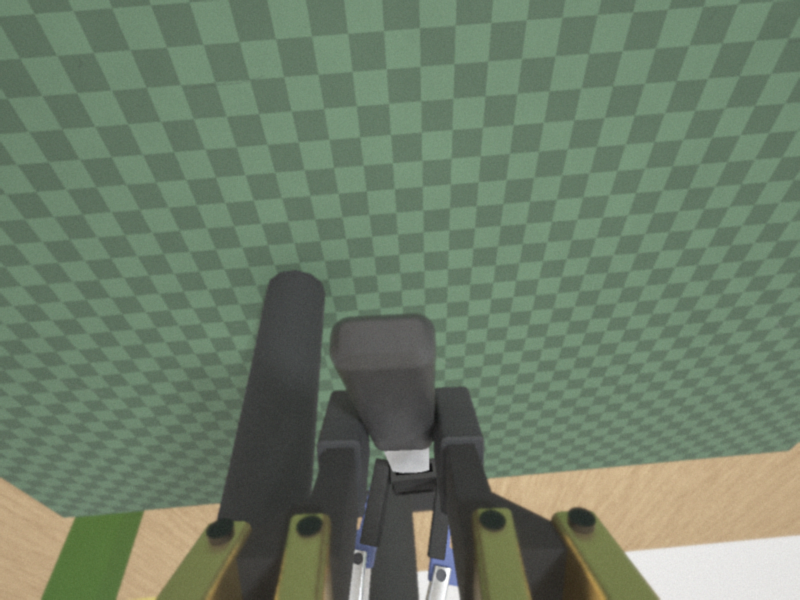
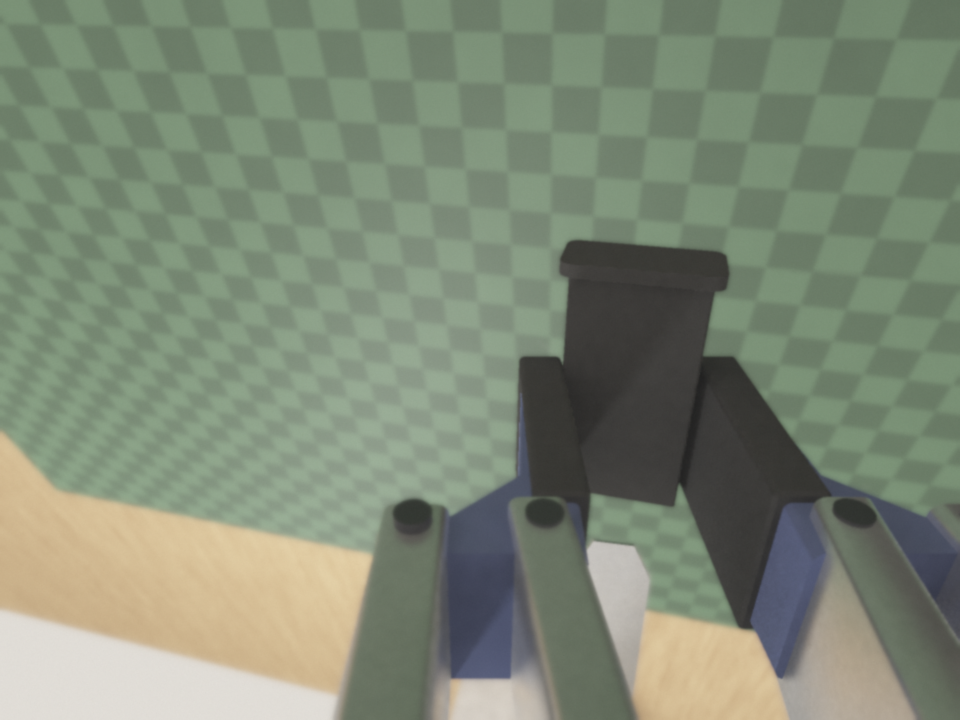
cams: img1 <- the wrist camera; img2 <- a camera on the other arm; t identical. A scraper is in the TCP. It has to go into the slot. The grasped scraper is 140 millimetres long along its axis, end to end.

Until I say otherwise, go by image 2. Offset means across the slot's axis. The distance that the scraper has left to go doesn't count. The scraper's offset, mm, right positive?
1.2 mm
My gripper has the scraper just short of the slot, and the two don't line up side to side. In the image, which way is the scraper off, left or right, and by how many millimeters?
Right, 1.2 mm
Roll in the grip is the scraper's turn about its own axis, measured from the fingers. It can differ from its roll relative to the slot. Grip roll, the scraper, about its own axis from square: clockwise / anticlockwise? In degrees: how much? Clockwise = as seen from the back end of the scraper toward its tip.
0 deg
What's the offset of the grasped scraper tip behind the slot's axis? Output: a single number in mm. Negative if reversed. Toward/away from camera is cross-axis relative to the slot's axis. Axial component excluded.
-2.6
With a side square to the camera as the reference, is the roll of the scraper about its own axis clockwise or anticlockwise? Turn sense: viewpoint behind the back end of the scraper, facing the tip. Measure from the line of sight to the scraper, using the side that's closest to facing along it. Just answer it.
clockwise
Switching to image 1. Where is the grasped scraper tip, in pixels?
(411, 471)
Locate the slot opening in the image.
(413, 469)
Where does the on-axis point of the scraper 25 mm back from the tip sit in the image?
(409, 461)
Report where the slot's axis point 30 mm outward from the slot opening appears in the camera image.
(413, 457)
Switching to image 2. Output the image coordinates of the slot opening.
(615, 484)
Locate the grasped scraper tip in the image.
(613, 542)
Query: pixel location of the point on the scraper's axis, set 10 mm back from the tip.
(610, 579)
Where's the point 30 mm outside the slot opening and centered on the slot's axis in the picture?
(600, 595)
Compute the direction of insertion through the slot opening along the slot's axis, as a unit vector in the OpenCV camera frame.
[0.00, -0.87, -0.50]
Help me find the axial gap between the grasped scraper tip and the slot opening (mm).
11.9 mm
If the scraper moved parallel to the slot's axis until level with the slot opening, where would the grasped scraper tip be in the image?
(620, 494)
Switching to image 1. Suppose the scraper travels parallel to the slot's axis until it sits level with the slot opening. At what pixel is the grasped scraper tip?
(411, 475)
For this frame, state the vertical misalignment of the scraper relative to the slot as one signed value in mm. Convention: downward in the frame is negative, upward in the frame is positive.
-2.7 mm
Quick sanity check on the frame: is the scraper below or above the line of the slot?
Below
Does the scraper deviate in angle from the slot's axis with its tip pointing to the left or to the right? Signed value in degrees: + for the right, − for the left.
1
